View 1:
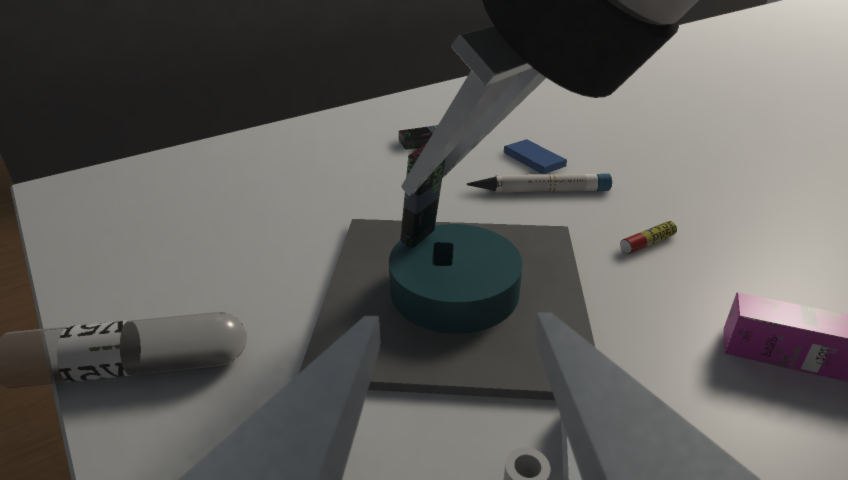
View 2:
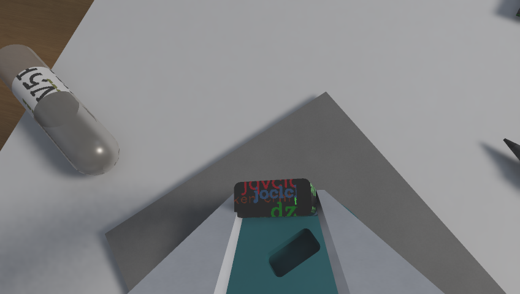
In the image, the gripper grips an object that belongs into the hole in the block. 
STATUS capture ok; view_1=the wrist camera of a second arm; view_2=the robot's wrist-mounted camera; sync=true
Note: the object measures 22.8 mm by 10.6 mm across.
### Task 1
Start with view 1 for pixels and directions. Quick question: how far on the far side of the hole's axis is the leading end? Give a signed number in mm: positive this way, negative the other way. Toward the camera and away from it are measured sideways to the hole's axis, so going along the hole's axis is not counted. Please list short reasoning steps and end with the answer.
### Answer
Leading end at x=417, y=234, hole at x=442, y=253
Gap along the axis ≈ 4.3 mm
Pushed straight in, it lands at x=417, y=240
Its miss has a component of 13.4 px farther from the camera
Scale that way ≈ 0.95 px/mm
Offset = 13.4 / 0.95 = 14.1 mm
Final answer: +14.1
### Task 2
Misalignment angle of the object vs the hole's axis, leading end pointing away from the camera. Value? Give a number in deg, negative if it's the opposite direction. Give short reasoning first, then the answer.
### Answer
Leading end at x=417, y=234
30 mm back along its center line: x=422, y=196
If it were straight, that would be at x=416, y=190
The difference has a component of 4.8 px closer to the camera
At about 0.86 px/mm, that's 4.8 / 0.86 = 5.6 mm
Its tail end leans asin(5.6 / 30) = 11° that way, so its leading end points farther from the camera
Final answer: +11
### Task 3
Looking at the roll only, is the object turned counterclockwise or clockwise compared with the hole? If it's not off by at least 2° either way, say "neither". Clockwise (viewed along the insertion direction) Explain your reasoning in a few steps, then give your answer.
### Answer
Across its leading end, its midline runs from x=410, y=230 to x=424, y=238
Matched to the hole, that would run from x=408, y=233 to x=426, y=235
So it's rolled about 33° clockwise
Final answer: Clockwise
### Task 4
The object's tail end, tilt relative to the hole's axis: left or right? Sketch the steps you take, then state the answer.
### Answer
Leading end at x=417, y=234
30 mm back along its center line: x=422, y=196
If it were straight, that would be at x=416, y=190
The difference has a component of 5.6 px right
At about 1.76 px/mm, that's 5.6 / 1.76 = 3.2 mm
Its tail end leans asin(3.2 / 30) = 6° that way, so its leading end points left
Final answer: Right
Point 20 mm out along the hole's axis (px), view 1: x=443, y=224
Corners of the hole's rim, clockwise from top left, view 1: x=434, y=242, x=453, y=242, x=452, y=266, x=431, y=265
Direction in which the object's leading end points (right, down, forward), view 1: [-0.10, 0.71, 0.70]
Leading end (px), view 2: x=295, y=205
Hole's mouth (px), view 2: x=292, y=252
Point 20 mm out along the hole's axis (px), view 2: x=290, y=246
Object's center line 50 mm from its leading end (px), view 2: x=278, y=200
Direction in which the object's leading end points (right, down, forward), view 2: [0.21, 0.19, 0.96]
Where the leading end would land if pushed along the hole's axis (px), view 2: x=296, y=207
